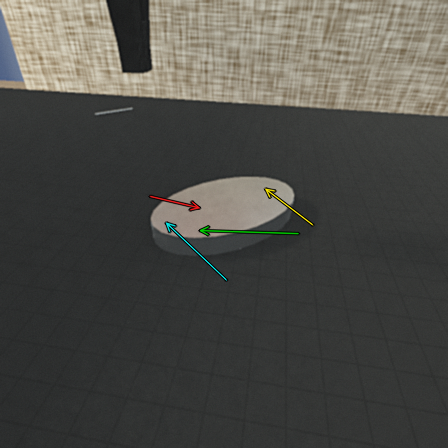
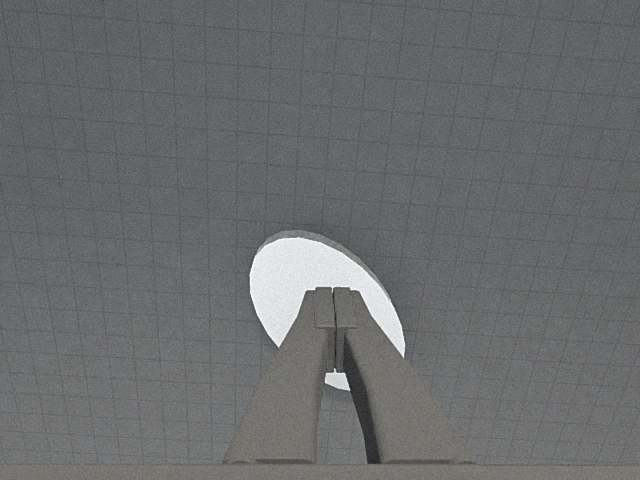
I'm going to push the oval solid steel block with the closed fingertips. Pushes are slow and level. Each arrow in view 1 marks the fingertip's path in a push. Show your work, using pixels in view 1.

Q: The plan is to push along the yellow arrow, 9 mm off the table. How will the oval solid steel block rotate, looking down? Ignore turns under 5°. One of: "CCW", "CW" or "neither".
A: Center of mass: (227, 210)
Path: (312, 224) to (266, 189)
Looking along the push, its line passes 48 mm right of the center of mass.
Pushing on the right turns it counterclockwise.
Answer: CCW
